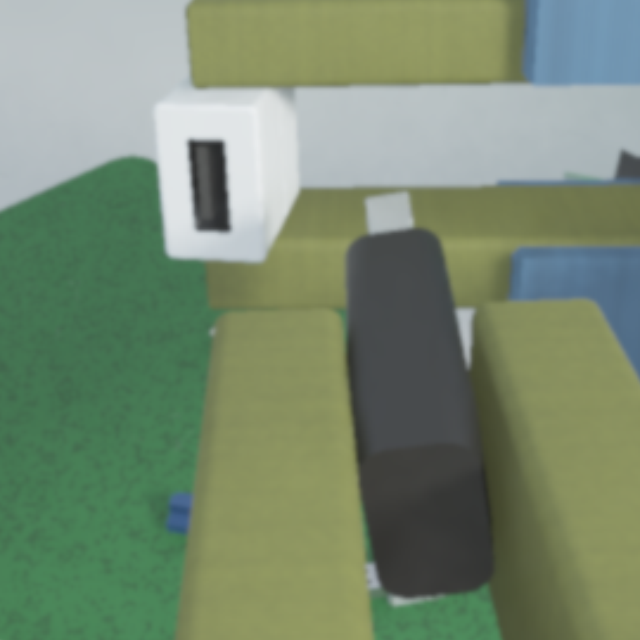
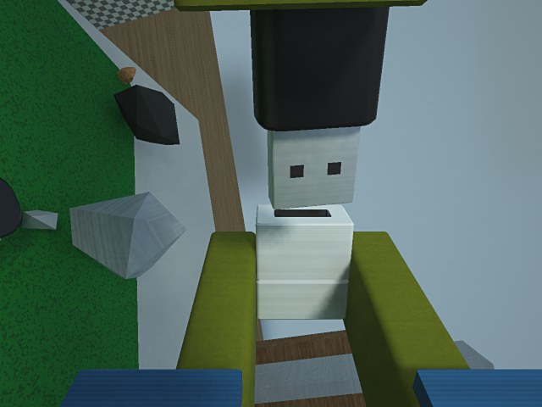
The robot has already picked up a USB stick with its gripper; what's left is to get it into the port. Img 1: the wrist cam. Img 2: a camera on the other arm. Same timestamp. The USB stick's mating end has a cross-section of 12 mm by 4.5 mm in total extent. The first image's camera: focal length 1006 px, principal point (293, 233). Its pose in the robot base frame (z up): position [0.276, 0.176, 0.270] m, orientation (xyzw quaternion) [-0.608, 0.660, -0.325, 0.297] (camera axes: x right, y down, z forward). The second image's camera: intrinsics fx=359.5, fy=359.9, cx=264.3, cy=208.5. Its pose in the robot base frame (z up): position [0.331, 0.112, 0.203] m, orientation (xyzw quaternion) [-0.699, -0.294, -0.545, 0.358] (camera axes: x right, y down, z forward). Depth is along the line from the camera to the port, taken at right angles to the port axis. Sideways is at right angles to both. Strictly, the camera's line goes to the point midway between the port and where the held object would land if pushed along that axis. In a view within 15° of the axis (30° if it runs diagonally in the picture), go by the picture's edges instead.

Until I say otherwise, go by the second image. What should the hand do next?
Swing the USB stick's rear end 9 degrees farther from the camera, pivoting on its tip. Turn it 8 degrees clockwise, as seen from its rear end. Shift the USB stick 1 mm left and 24 mm farther from the camera. Then push it straight in.
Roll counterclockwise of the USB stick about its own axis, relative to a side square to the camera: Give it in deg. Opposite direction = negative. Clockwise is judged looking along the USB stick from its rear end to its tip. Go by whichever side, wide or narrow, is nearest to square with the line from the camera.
16
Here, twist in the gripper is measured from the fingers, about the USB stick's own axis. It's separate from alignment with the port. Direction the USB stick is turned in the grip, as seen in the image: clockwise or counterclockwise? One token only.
counterclockwise
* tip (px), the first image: (394, 243)
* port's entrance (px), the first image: (209, 186)
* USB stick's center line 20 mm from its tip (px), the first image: (405, 339)
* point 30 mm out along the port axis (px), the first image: (127, 300)
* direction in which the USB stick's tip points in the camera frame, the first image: [0.04, -0.44, 0.90]
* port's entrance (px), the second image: (302, 213)
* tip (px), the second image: (309, 200)
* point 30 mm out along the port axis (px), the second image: (307, 68)
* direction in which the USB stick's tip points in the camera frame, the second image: [0.02, 0.88, 0.47]
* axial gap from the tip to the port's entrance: 11 mm
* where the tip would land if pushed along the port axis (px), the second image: (307, 264)
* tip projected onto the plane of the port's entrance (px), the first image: (403, 205)
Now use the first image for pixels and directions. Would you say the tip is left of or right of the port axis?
right
